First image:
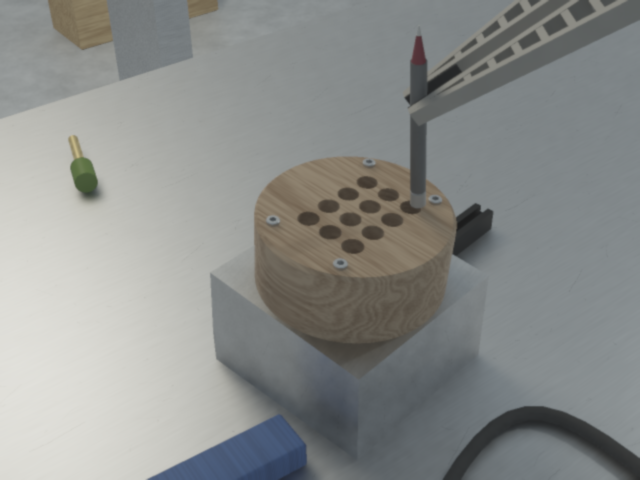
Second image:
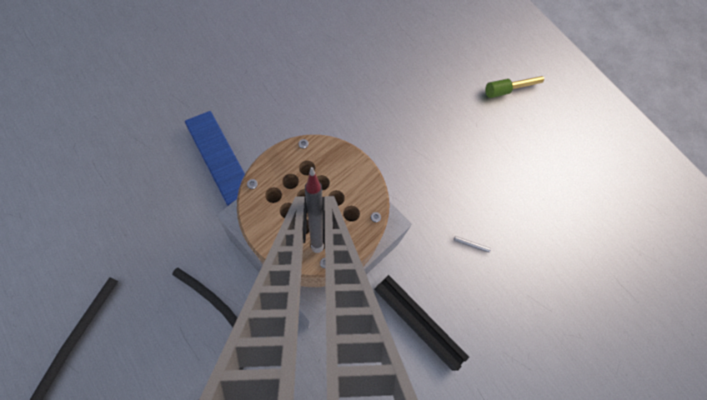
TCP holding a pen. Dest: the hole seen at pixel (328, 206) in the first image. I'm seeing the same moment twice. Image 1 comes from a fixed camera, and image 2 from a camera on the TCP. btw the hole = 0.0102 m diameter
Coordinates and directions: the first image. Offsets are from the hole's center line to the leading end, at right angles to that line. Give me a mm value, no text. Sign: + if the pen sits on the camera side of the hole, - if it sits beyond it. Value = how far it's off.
-5
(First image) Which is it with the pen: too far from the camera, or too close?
Too far from the camera, 5 mm.
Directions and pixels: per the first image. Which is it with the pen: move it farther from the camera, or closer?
Move it closer to the camera, 5 mm.
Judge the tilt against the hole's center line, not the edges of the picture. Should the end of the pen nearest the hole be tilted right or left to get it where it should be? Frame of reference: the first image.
left
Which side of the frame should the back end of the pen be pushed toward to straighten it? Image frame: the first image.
Right
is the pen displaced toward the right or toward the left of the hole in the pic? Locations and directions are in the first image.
toward the right
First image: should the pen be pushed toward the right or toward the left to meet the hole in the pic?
toward the left
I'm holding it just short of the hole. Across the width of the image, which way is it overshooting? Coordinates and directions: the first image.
To the right.
